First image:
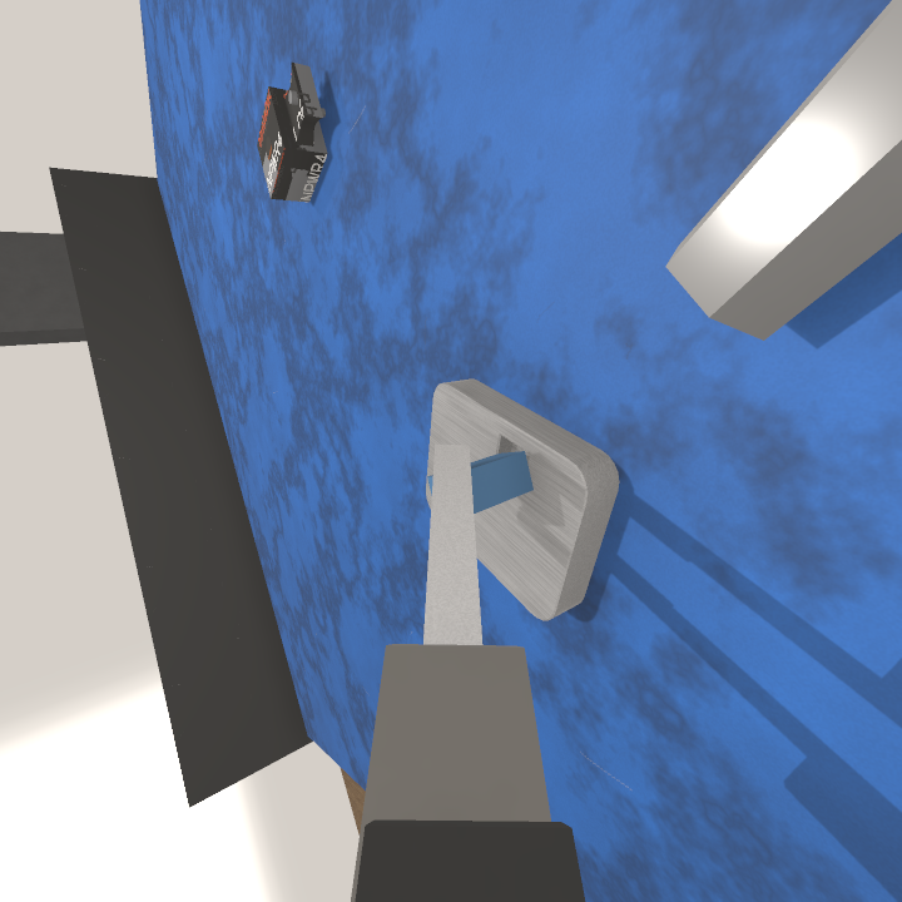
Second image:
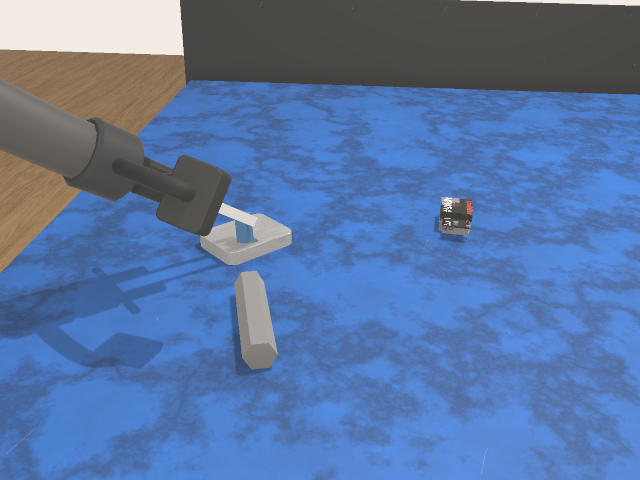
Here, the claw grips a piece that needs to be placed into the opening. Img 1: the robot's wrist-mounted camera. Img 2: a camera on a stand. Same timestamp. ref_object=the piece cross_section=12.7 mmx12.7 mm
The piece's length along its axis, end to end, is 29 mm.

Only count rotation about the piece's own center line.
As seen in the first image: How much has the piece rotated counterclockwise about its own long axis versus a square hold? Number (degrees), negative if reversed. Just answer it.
30

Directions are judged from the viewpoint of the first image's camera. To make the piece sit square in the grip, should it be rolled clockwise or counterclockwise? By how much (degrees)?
Clockwise, 30 degrees

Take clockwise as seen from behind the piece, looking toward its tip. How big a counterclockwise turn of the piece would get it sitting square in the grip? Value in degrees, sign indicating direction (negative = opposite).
-30

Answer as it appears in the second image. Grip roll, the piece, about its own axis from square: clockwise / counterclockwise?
Counterclockwise
